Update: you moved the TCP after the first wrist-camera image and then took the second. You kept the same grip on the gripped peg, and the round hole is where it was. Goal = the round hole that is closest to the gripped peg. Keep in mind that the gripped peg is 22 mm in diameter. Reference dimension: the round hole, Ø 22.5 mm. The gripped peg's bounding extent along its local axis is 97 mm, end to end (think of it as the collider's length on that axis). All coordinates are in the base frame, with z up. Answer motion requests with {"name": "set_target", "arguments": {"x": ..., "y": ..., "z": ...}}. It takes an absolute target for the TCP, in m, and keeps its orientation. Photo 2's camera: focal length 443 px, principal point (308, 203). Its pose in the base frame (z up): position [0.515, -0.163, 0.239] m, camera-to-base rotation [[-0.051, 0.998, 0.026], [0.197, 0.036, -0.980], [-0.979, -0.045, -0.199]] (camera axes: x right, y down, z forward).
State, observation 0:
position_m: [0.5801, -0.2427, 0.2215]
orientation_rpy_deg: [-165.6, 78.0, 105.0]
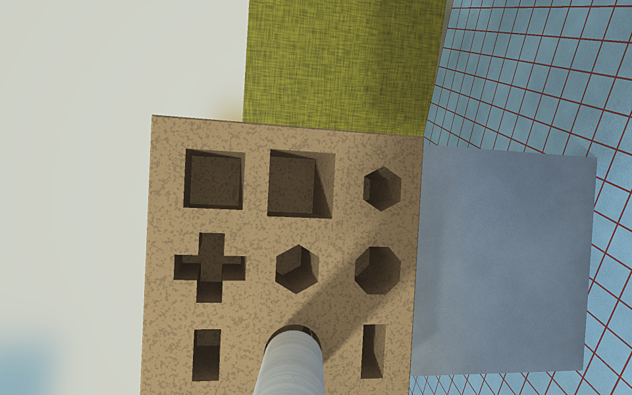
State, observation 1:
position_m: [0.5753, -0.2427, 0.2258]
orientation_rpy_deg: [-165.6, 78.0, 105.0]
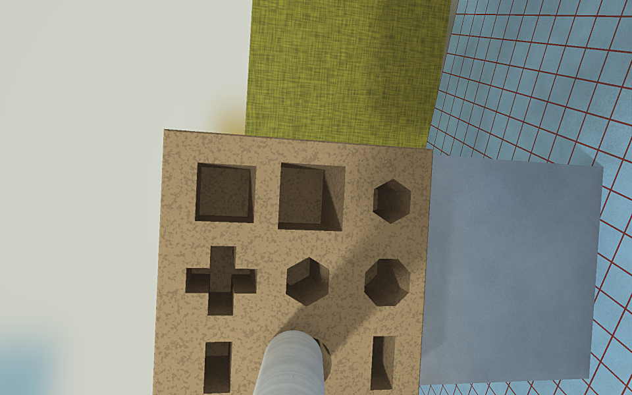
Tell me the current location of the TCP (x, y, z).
[0.5753, -0.2427, 0.2258]
